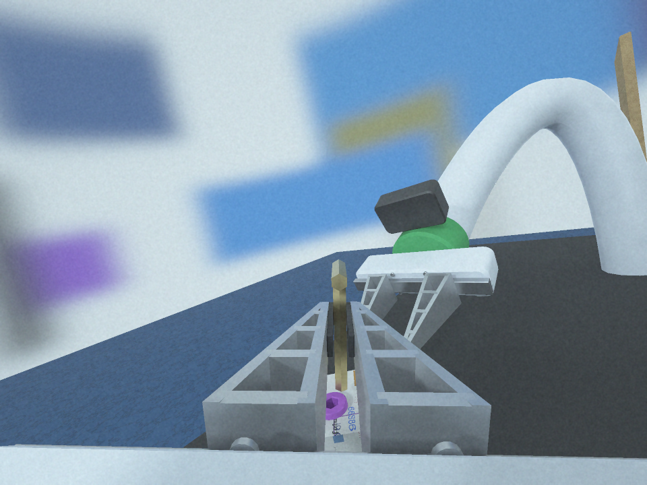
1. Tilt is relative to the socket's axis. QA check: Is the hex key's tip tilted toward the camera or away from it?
The tip is tilted 5° away from the camera.
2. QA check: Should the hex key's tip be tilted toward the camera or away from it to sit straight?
The tip should be tilted 5° toward the camera.
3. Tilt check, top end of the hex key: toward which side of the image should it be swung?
Left
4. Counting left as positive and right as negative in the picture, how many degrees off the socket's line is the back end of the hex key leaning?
-11°
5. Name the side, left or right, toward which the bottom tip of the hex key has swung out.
left
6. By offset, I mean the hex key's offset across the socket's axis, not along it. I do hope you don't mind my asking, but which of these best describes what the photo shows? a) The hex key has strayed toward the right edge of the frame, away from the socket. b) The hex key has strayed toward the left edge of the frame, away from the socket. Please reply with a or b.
a
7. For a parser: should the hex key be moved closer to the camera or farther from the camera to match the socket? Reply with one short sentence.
It should be moved closer to the camera.
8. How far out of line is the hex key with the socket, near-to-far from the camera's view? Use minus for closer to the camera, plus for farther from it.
+5 mm
